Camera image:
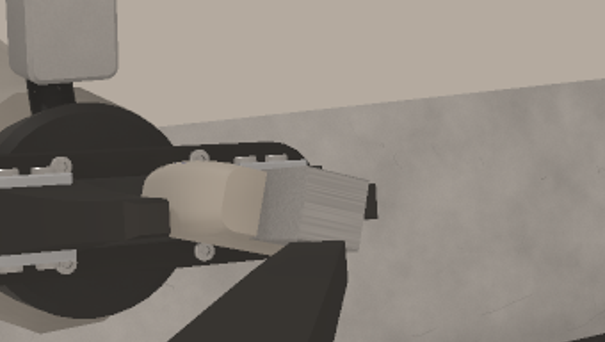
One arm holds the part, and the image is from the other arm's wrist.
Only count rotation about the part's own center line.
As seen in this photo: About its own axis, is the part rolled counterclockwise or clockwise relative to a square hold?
clockwise
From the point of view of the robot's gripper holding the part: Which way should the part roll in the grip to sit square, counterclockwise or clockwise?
clockwise
